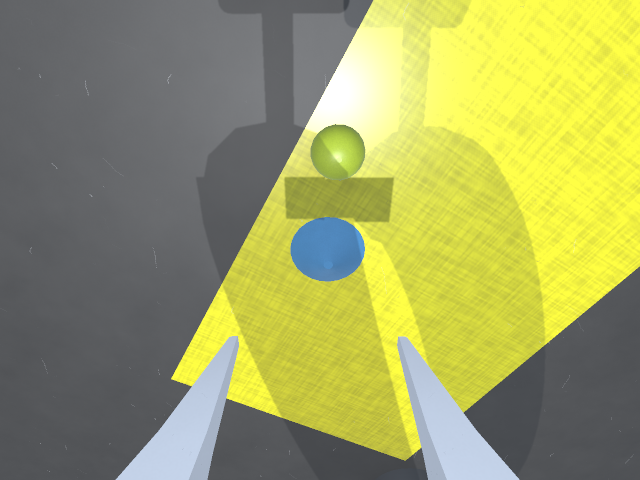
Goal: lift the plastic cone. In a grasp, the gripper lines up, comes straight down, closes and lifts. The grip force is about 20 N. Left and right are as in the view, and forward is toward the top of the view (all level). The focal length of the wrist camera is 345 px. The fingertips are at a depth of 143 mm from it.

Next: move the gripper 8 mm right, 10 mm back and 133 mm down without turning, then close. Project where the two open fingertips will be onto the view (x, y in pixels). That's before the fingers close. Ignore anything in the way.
(285, 223) and (371, 223)

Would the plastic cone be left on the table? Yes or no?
Yes

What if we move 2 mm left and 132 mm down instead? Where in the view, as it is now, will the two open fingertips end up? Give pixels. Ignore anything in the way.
(271, 211) and (359, 211)

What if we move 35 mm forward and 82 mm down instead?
(260, 191) and (375, 191)
